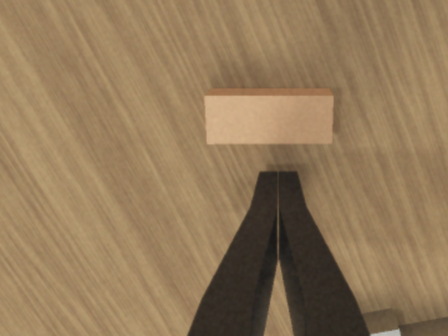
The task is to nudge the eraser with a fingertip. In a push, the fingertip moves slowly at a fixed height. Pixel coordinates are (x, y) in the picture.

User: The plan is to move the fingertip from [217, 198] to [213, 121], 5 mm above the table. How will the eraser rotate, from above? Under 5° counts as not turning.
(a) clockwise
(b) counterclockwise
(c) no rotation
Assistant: a

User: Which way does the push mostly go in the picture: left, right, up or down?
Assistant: up
